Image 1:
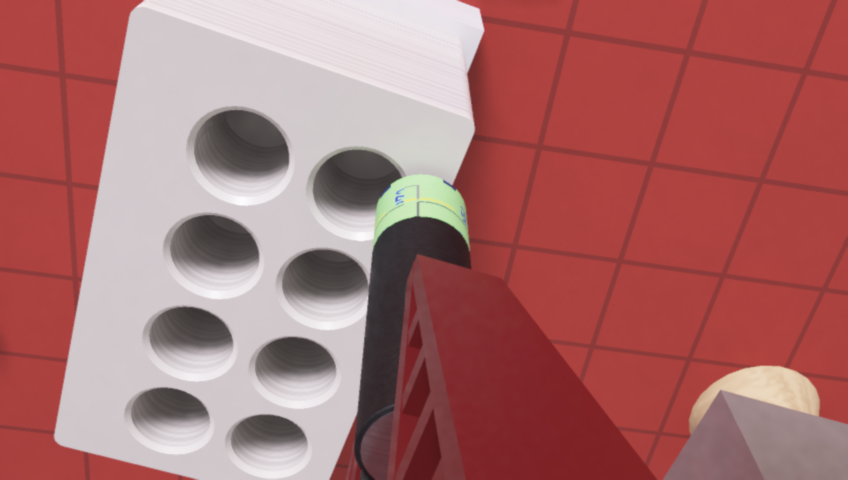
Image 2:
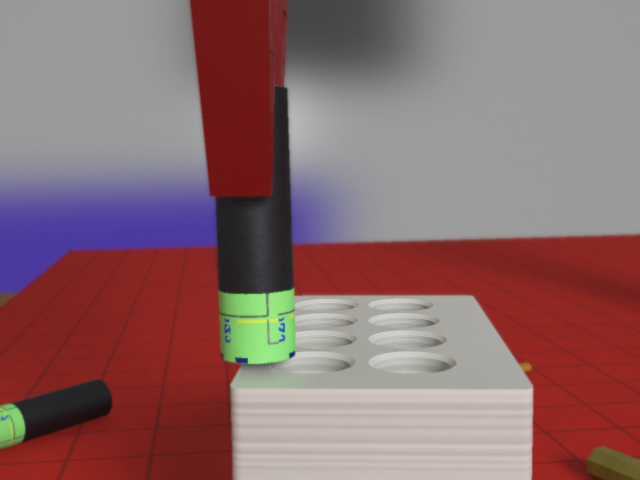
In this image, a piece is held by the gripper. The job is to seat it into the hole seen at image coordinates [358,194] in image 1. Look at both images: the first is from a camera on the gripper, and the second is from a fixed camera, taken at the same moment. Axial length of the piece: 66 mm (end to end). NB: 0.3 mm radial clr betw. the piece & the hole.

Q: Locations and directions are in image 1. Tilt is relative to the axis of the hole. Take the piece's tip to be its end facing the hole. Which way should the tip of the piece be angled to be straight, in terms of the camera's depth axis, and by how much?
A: Away from the camera, 1.7°
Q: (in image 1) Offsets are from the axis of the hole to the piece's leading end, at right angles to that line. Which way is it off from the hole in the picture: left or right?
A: Right
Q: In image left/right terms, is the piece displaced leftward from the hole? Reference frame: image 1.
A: No
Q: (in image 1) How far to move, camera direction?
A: 2.3 mm toward the camera.
